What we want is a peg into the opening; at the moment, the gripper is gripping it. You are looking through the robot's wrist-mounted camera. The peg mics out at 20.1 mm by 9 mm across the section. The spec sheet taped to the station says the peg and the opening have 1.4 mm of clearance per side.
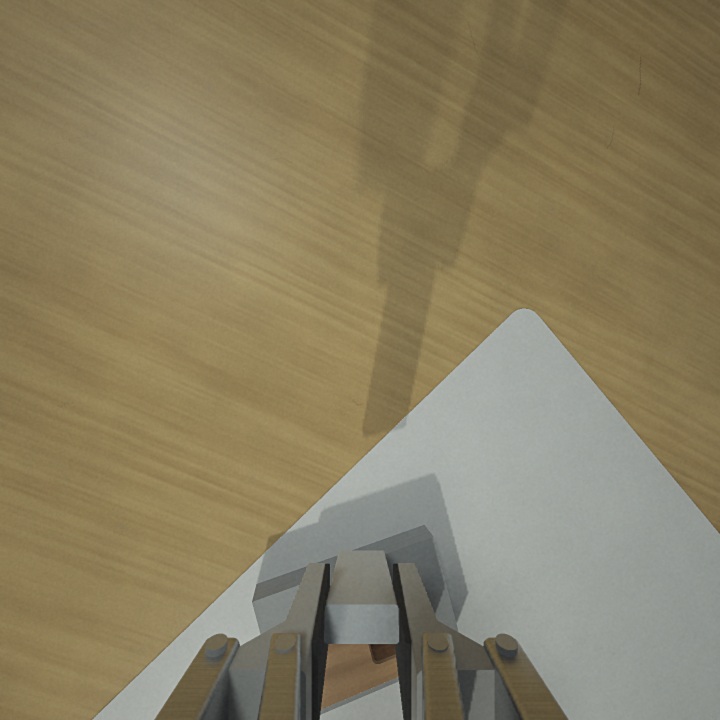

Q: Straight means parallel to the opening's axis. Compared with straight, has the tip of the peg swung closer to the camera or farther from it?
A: farther
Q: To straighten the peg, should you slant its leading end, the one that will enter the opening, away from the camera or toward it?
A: toward
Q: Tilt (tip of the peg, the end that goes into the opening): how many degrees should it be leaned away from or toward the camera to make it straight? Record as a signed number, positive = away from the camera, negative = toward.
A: -16°
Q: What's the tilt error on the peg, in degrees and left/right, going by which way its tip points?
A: 4° right
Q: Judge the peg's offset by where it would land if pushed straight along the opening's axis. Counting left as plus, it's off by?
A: 4 mm
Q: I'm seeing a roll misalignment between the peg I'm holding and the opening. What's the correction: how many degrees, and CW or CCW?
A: 16° CCW
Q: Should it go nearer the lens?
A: No
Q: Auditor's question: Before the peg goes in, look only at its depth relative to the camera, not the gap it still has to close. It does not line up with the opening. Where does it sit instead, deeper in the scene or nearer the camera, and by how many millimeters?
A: Nearer the camera, 41 mm
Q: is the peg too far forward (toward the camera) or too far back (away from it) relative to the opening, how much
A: too far forward, 41 mm
